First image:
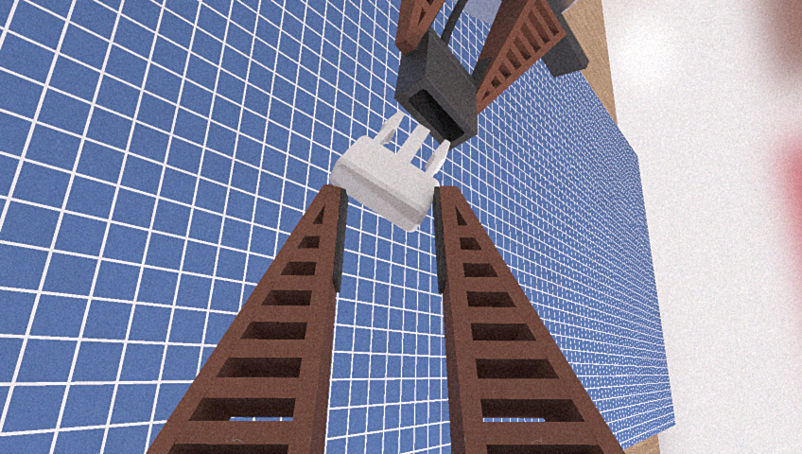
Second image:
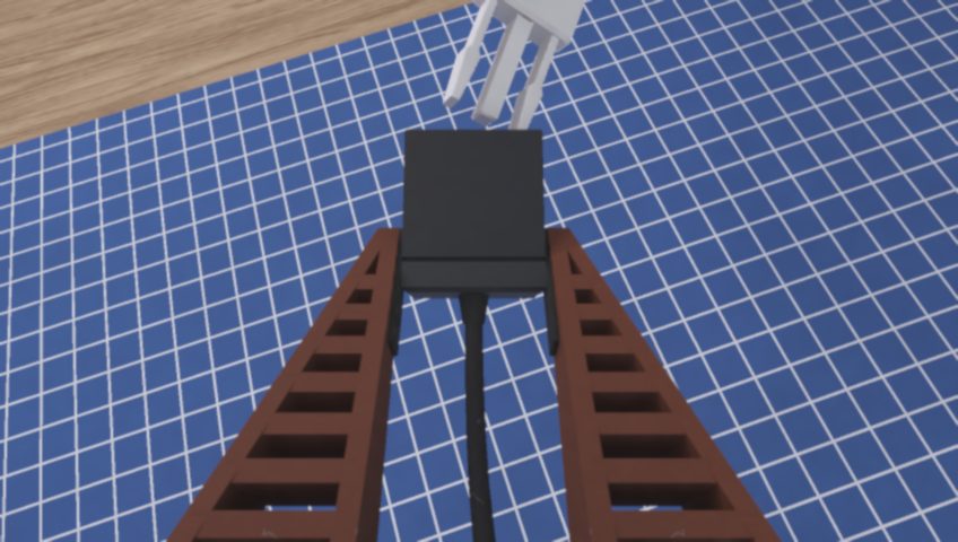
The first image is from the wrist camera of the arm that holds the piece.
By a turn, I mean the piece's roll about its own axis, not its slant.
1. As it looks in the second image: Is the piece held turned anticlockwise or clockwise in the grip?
Anticlockwise
